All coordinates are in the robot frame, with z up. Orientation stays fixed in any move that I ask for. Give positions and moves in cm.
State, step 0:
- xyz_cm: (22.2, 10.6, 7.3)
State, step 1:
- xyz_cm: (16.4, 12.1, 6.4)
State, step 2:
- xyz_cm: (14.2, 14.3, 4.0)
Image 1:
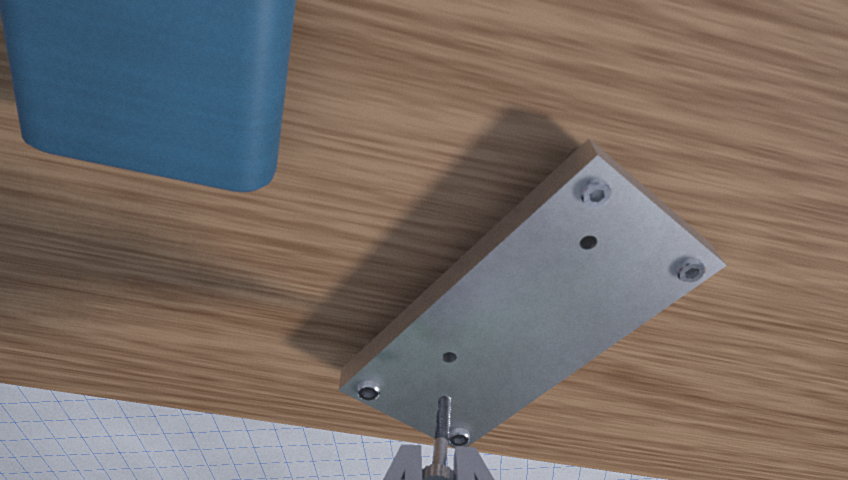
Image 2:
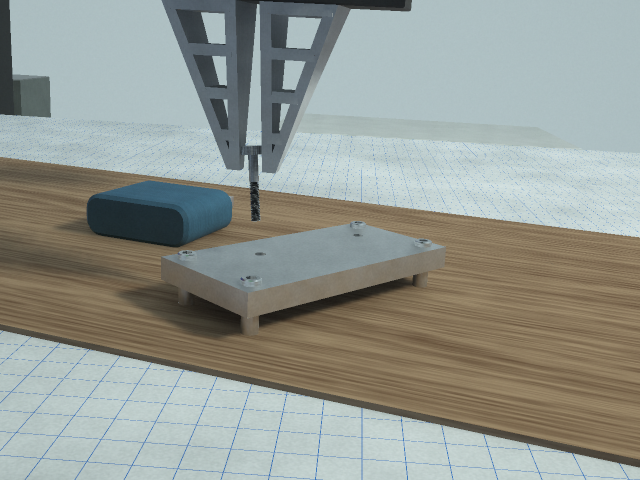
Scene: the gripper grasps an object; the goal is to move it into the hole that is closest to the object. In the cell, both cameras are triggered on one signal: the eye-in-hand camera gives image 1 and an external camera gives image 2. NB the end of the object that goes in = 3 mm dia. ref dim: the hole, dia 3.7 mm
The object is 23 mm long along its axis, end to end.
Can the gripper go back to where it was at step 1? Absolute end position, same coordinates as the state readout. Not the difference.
(16.4, 12.1, 6.4)

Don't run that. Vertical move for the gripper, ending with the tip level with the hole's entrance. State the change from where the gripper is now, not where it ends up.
(0.0, 0.0, -1.1)
